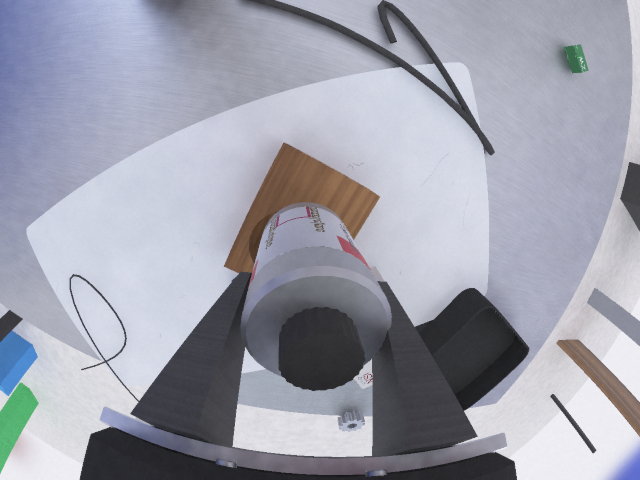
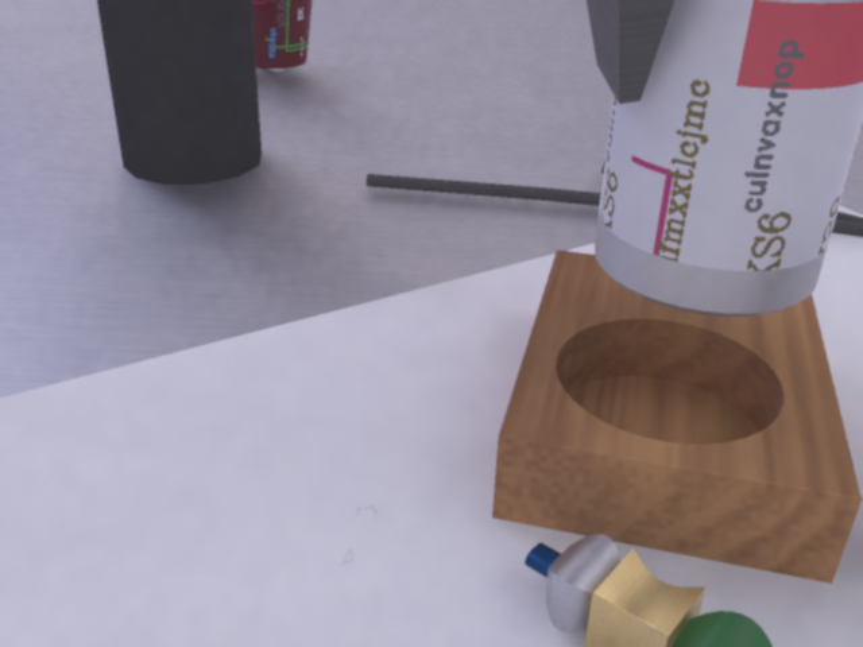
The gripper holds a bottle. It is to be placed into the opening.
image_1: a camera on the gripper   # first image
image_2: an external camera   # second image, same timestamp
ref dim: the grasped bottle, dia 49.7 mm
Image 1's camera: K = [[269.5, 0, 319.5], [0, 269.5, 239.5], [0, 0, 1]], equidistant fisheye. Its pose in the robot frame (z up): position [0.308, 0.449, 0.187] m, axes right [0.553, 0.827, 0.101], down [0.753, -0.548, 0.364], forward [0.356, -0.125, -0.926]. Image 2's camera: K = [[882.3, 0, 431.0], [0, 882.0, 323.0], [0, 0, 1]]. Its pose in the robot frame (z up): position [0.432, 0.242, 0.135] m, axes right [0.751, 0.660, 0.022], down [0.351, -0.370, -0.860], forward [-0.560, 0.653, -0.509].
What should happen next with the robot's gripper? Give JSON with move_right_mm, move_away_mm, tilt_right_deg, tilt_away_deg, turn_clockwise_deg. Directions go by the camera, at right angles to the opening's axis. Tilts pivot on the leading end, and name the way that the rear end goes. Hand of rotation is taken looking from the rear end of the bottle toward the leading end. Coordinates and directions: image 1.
{"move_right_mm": -11.1, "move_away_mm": 11.0, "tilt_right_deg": 0, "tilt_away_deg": 0, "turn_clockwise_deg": 0}
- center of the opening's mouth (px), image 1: (287,247)
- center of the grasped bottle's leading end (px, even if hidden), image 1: (305,243)
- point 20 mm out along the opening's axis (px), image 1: (286,260)
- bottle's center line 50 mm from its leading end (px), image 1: (311,289)
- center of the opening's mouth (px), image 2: (667,374)
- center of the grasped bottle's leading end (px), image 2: (701,267)
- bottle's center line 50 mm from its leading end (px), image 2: (745,47)
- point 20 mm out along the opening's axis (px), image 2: (681,298)
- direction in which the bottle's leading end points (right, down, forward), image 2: [-0.02, 0.86, 0.51]
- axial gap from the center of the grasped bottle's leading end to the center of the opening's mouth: 21.0 mm
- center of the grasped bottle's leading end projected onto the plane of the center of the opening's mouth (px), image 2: (686,344)
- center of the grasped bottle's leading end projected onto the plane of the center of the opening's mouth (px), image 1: (303,231)
